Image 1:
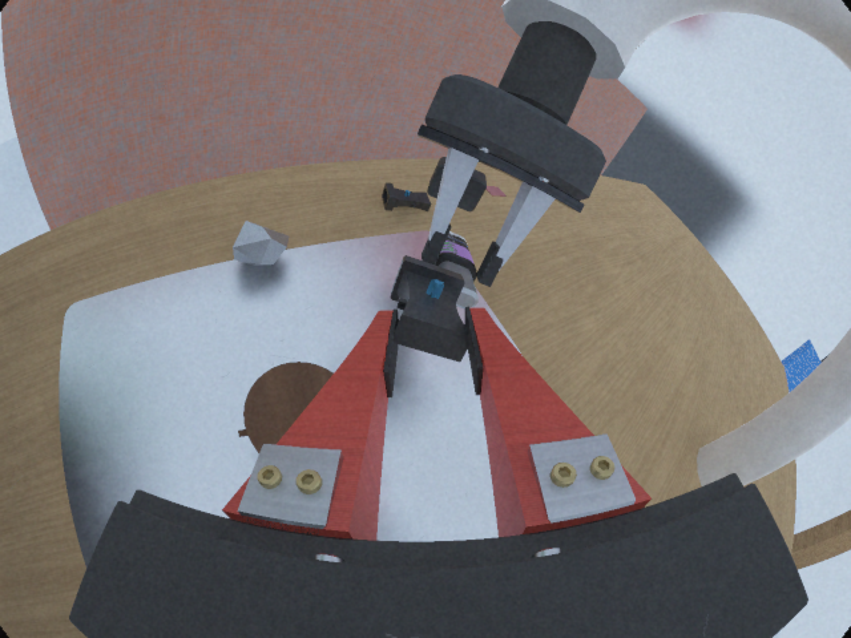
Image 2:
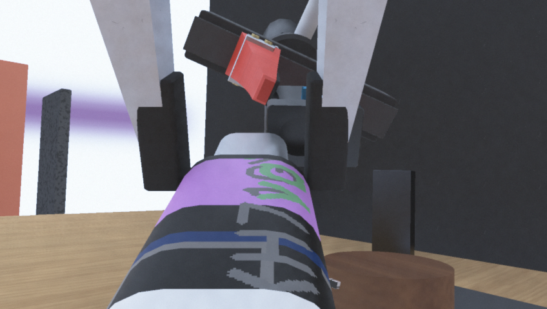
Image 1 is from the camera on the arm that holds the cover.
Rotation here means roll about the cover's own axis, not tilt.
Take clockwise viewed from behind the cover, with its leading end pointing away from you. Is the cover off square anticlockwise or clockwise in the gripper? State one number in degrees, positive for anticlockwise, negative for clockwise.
-22.7

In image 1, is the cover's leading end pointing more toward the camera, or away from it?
away

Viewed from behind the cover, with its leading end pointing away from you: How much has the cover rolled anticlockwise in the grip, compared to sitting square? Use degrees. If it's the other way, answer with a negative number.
-22.7

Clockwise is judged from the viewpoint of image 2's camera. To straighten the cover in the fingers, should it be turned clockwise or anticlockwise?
clockwise
